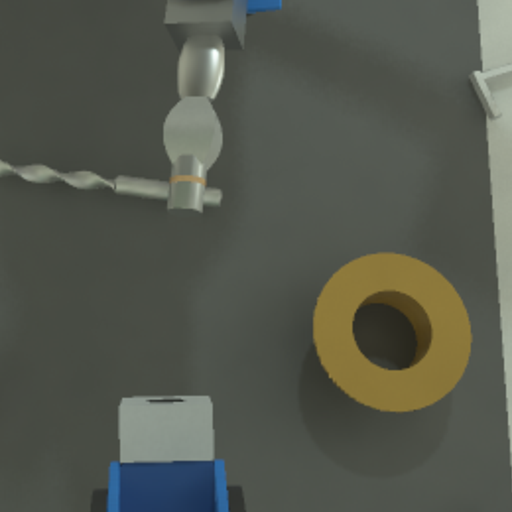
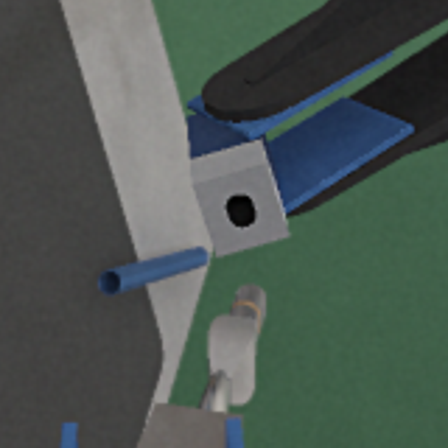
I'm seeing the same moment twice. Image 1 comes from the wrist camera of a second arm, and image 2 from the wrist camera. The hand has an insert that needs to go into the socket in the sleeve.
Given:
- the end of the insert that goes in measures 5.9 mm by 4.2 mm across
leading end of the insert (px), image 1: (184, 212)
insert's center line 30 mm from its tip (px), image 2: (204, 438)
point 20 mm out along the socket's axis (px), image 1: (163, 271)
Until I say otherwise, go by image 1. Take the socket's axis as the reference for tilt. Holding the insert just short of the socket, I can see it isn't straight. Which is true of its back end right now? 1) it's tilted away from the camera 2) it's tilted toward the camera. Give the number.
1
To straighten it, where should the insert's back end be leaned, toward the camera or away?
It should be leaned toward the camera.
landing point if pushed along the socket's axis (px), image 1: (188, 400)
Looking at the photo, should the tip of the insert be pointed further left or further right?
It should be pointed further right.
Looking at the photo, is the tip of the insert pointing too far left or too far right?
It's pointing too far left.
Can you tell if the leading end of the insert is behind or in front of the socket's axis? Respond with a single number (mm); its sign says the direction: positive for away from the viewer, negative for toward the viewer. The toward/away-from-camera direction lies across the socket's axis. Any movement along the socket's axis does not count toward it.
0
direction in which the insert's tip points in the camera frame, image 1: [-0.11, 0.90, -0.41]
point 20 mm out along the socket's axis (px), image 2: (251, 283)
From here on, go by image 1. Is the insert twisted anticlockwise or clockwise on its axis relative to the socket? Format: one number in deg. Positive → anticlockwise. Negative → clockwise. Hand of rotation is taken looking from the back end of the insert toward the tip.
-17
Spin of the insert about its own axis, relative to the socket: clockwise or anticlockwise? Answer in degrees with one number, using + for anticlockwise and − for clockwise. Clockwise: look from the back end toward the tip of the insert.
-17
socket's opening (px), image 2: (241, 210)
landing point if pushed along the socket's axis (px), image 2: (236, 191)
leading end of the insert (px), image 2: (251, 302)
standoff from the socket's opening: 29 mm
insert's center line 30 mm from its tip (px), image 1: (202, 51)
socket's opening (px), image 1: (165, 400)
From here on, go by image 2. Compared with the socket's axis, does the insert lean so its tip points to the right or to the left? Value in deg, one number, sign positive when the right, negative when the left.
15
